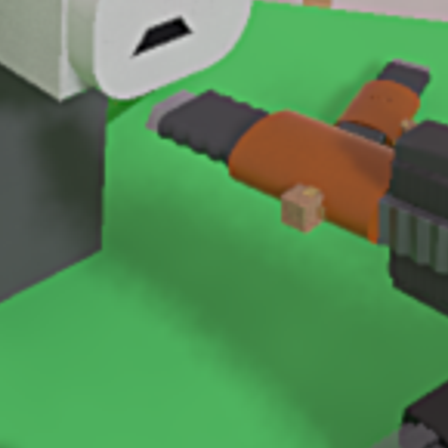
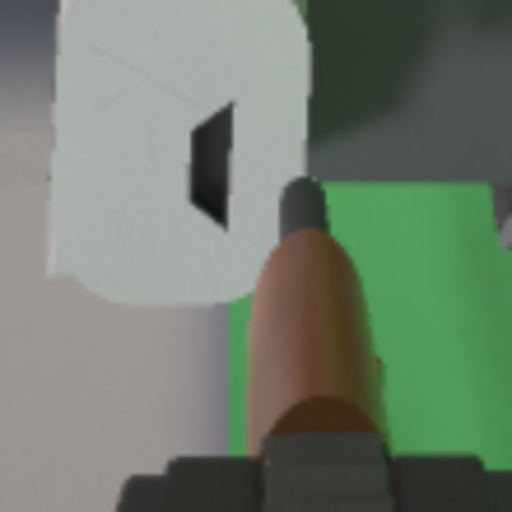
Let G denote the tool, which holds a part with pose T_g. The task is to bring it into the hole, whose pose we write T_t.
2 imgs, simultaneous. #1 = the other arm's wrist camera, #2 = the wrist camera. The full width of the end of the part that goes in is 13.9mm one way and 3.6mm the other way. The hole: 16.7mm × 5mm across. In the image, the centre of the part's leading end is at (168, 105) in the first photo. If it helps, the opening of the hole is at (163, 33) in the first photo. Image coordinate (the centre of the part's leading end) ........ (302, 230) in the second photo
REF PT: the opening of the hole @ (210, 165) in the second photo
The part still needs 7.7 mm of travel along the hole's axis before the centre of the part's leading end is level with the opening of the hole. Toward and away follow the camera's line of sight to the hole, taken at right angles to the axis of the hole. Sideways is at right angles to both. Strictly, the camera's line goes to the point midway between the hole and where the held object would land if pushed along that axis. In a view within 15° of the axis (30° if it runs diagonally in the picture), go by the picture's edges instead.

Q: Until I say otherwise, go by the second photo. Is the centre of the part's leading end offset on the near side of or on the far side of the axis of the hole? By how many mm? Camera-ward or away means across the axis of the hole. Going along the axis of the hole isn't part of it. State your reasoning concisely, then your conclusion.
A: The second photo: tip at (302, 230), hole at (210, 165)
The first photo: tip at (168, 105), hole at (163, 33)
Let g be the gap along the axis, d the offset away from the second photo's camera, and s the offset to the right in the second photo
s ≈ 9.4 mm
In the second photo it looks 9.5 mm out along the axis: 0.36 g + 0.93 d - 0.08 s = 9.5
In the first photo it looks 7.6 mm out along the axis: 0.78 g - 0.39 d + 0.5 s = 7.6
Solving: g = 7.7 mm, d = 8.0 mm
Final answer: Far side, 8.0 mm

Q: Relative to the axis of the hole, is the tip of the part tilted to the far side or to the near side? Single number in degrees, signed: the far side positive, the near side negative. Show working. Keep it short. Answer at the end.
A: Tip at (302, 230)
50 mm back along its center line: (320, 483)
If it were straight, that would be at (387, 502)
The difference has a component of 35.0 px to the near side
At about 12.02 px/mm, that's 35.0 / 12.02 = 2.9 mm
Its tail end leans asin(2.9 / 50) = 3° that way, so its tip points to the far side
Final answer: 3

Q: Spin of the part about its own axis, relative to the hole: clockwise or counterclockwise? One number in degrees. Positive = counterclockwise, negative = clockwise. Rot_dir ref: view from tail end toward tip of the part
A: 3

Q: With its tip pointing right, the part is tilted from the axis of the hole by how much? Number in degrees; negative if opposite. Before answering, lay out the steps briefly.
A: Tip at (302, 230)
50 mm back along its center line: (320, 483)
If it were straight, that would be at (387, 502)
The difference has a component of 61.0 px left
At about 12.58 px/mm, that's 61.0 / 12.58 = 4.8 mm
Its tail end leans asin(4.8 / 50) = 6° that way, so its tip points right
Final answer: 6
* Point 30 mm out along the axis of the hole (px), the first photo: (274, 93)
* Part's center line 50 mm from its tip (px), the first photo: (374, 191)
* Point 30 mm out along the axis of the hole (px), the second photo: (226, 276)
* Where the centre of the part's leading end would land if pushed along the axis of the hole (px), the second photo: (294, 204)
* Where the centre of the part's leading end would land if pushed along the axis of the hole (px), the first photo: (142, 90)

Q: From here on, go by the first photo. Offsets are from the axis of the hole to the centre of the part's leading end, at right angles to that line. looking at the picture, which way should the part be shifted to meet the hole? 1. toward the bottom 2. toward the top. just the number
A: 2

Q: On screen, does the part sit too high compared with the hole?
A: No
